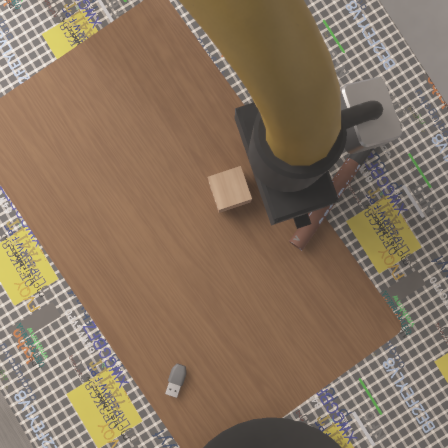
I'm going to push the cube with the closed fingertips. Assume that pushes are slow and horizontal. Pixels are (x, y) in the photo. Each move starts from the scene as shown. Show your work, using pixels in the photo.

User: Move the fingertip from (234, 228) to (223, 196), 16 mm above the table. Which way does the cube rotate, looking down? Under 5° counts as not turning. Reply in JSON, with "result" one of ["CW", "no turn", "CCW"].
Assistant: Center of mass: (229, 190)
Looking along the push, its line passes 7 mm left of the center of mass.
Pushing on the left turns it clockwise.
Answer: {"result": "CW"}

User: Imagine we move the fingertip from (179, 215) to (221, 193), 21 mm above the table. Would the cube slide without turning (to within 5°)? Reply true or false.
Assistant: Center of mass: (229, 190)
The line of the push goes through the center of mass.
That leaves almost no lever to turn it.
Answer: true

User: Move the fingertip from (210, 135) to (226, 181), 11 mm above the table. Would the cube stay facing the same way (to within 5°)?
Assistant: Center of mass: (229, 190)
The line of the push goes through the center of mass.
That leaves almost no lever to turn it.
Answer: Yes

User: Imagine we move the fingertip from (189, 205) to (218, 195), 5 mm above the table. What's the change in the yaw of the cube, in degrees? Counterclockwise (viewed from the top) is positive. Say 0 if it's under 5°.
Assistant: Center of mass: (229, 190)
The line of the push goes through the center of mass.
That leaves almost no lever to turn it.
Answer: 0

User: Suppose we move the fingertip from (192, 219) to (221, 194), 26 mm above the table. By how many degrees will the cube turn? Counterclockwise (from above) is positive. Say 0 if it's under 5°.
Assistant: Center of mass: (229, 190)
Looking along the push, its line passes 1 mm left of the center of mass.
That leaves almost no lever to turn it.
Answer: 0
